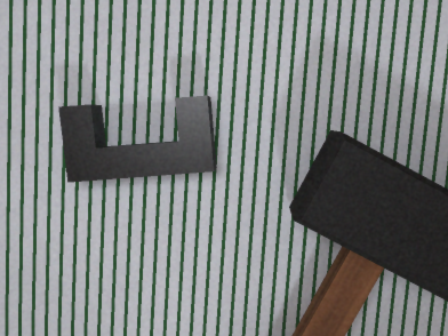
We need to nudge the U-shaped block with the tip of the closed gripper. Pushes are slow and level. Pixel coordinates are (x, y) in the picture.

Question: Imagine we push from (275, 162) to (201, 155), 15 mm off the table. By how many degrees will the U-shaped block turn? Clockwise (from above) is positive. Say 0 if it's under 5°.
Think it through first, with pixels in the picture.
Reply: In the picture, it goes mostly left.
The center of mass is at (141, 146).
The push's line passes through the center of mass.
Pushing left, through the center of mass, slides it with almost no turn.
Answer: 0
